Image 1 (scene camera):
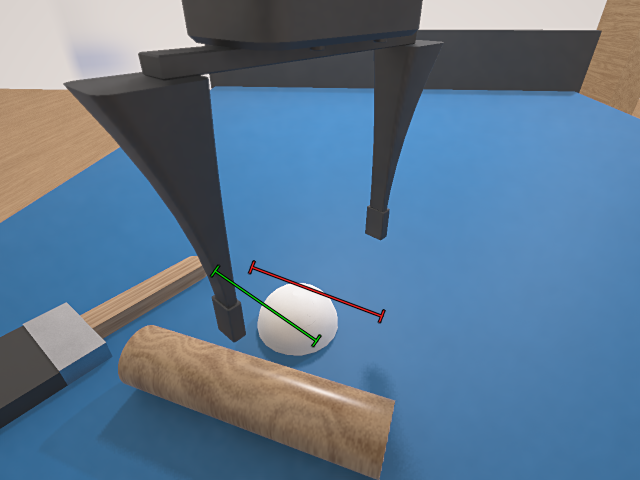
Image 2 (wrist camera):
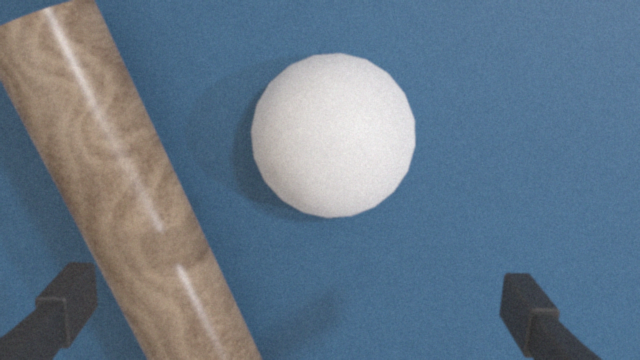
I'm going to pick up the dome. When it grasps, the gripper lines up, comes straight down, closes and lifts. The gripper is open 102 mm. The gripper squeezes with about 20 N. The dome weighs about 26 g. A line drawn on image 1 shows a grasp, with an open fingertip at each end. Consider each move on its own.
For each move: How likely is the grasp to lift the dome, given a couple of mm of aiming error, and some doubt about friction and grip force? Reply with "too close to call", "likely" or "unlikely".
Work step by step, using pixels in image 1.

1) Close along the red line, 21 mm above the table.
Open fingertips: (251, 267) and (381, 316)
Way in: clear.
The fingers overlap it by 5 mm from their tips.
They meet a corner or a slope.
That's too steep for friction to hold.
Answer: unlikely

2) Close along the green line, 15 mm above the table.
Open fingertips: (215, 271) and (316, 340)
Way in: clear.
The fingers overlap it by 11 mm from their tips.
They meet a corner or a slope.
That's too steep for friction to hold.
Answer: unlikely
